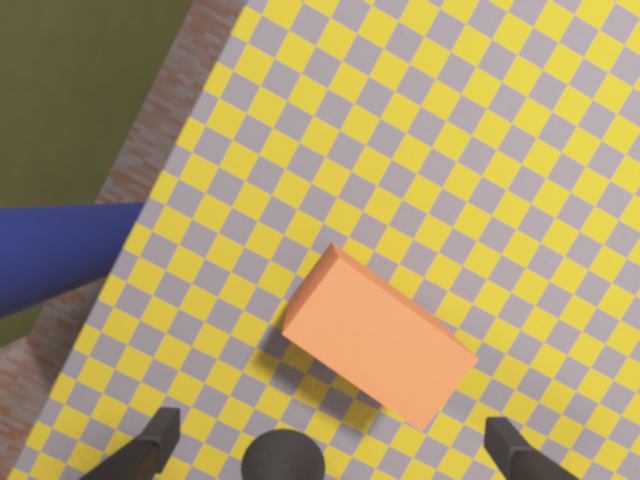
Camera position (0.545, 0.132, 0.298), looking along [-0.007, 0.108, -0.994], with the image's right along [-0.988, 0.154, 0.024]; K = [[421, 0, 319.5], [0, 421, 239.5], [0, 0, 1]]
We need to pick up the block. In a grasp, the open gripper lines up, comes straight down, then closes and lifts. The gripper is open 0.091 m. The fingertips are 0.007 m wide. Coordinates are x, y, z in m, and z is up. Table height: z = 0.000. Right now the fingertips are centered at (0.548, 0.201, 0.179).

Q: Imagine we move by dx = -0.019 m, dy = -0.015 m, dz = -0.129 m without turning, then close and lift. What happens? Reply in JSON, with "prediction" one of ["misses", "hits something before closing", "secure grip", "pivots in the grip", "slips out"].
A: {"prediction": "slips out"}

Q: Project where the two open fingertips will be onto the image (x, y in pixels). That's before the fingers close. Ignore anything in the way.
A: (273, 278) and (424, 284)

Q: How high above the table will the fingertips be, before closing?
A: 0.050 m

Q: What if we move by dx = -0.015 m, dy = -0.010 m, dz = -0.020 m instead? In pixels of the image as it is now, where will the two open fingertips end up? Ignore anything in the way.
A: (236, 356) and (499, 365)

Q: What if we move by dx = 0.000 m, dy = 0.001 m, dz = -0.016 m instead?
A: (196, 400) and (465, 408)

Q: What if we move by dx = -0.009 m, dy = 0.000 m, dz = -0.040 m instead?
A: (235, 364) and (465, 372)

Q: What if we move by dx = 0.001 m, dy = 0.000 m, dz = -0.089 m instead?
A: (231, 329) and (410, 335)
